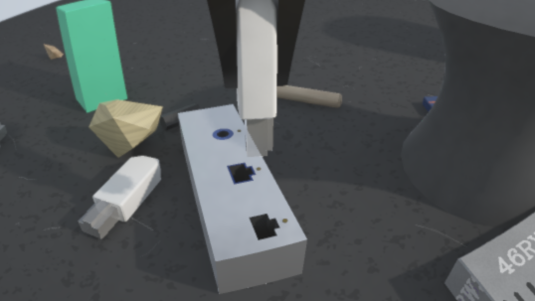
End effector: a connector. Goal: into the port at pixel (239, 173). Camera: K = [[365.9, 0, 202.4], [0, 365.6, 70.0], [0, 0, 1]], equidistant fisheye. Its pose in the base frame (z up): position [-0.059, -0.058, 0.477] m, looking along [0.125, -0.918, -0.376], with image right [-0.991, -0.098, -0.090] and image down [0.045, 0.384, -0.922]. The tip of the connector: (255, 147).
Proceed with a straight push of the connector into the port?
No. Swing the connector's rear end 3.7° toward the viewer, pivoting on its bottom. Roll it 11.8° anticlockwise, as seen from its rear end. Move the connector 6.4 mm to the left and 20.4 mm away from the viewer. Then push it straight in.

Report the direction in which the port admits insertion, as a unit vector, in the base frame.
[0.00, 0.00, -1.00]

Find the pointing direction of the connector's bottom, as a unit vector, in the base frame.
[0.02, 0.07, -1.00]

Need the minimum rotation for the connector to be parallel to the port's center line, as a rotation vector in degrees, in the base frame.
[-4, 1, 0]

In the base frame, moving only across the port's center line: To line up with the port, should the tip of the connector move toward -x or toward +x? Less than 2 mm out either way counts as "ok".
+x
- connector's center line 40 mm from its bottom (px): (254, 32)
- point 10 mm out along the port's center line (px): (238, 154)
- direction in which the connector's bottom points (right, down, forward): [0.06, 0.95, 0.32]
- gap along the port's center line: 27.0 mm
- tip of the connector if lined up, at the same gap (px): (236, 118)
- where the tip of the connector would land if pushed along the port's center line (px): (256, 205)
